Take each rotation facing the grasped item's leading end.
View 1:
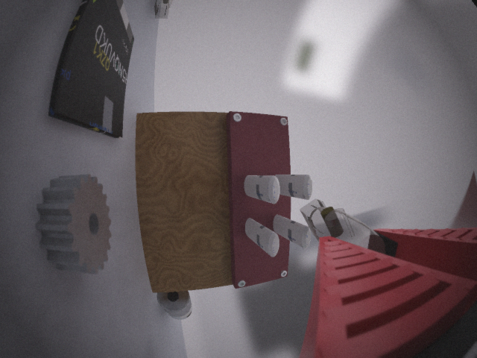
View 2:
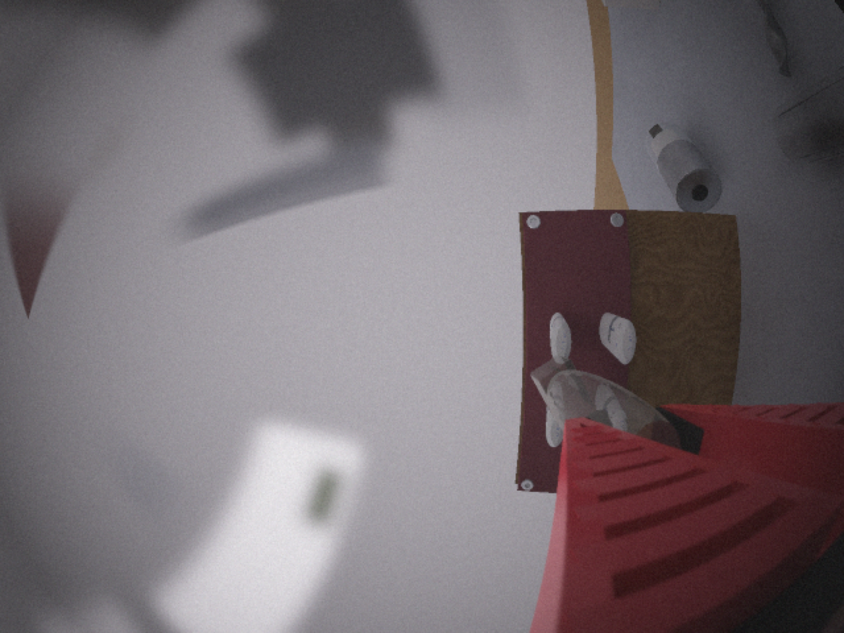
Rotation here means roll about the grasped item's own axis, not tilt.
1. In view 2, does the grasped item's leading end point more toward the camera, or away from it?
away
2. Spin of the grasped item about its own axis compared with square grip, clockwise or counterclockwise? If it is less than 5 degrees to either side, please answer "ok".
clockwise
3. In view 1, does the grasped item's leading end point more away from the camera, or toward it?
away
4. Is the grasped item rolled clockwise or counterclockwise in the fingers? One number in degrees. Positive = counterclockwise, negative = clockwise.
-30
